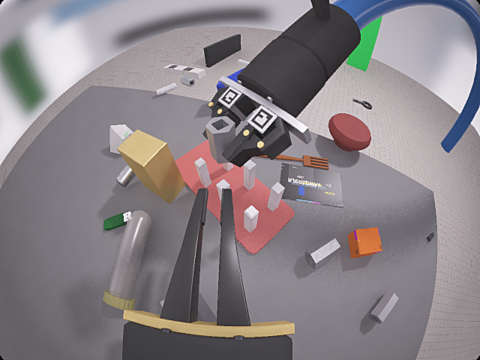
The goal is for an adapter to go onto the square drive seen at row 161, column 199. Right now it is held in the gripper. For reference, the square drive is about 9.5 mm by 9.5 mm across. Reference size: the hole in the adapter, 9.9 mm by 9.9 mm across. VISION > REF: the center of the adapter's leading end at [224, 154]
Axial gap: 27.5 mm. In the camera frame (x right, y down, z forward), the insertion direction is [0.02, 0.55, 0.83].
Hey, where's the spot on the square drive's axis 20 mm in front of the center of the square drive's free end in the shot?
[195, 148]

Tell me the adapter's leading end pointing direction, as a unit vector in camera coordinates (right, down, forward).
[0.03, 0.56, 0.83]

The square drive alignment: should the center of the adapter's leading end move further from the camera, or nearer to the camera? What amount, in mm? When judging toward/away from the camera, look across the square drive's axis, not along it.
23.2 mm further

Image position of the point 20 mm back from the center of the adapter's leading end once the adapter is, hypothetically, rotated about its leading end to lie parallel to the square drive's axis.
[221, 138]

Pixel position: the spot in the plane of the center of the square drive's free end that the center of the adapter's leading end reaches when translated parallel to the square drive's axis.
[226, 173]

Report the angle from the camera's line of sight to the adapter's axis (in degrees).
42
